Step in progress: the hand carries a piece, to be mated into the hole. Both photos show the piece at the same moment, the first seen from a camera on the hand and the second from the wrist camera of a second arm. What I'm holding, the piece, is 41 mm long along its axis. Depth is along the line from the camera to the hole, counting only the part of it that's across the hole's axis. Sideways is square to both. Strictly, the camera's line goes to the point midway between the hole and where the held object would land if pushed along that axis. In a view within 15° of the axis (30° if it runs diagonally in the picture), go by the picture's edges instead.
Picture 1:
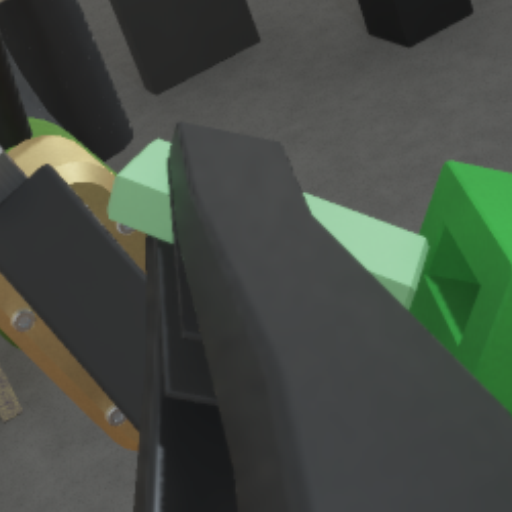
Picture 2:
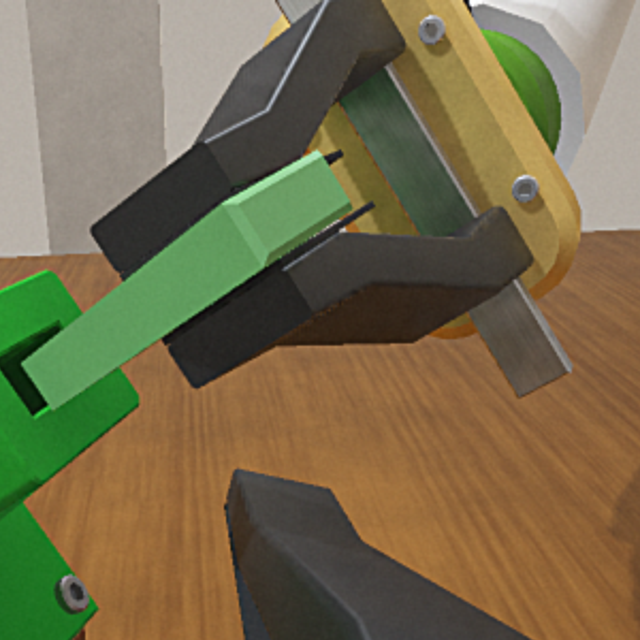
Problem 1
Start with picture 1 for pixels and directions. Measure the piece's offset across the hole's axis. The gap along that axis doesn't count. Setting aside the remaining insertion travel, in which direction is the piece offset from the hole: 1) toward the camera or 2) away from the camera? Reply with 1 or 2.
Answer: 2
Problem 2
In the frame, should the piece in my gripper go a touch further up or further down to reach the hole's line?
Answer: up
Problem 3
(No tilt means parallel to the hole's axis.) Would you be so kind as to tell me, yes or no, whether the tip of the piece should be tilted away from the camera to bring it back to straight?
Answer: Yes
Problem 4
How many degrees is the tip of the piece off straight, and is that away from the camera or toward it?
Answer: 20°, toward the camera
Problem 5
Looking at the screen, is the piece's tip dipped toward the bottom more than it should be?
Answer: Yes
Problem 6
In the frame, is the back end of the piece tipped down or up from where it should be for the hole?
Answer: up
